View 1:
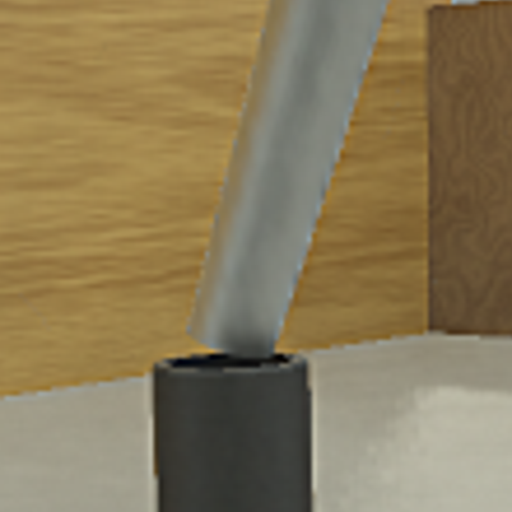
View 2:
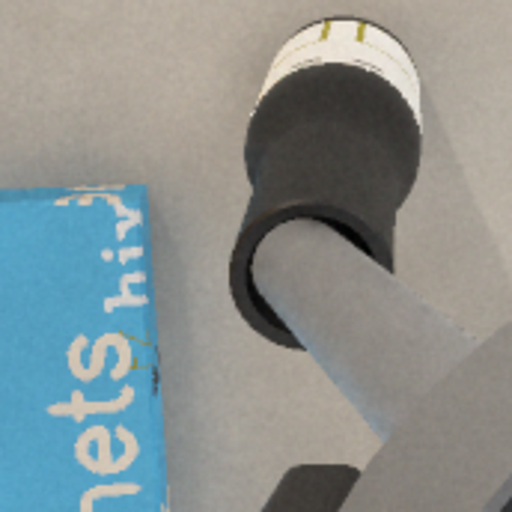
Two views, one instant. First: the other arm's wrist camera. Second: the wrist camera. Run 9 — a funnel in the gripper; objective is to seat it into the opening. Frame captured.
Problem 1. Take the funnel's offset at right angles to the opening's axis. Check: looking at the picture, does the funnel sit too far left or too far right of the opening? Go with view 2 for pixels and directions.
Too far left
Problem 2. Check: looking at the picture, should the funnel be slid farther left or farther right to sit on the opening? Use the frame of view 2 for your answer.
Farther right
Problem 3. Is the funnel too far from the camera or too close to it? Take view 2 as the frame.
Too close to the camera, by 1.6 mm.
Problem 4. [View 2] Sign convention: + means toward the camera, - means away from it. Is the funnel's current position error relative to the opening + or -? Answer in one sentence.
The error is +.
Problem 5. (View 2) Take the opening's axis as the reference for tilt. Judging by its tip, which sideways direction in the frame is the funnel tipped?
Left
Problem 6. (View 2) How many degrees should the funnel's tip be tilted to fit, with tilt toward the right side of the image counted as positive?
20°
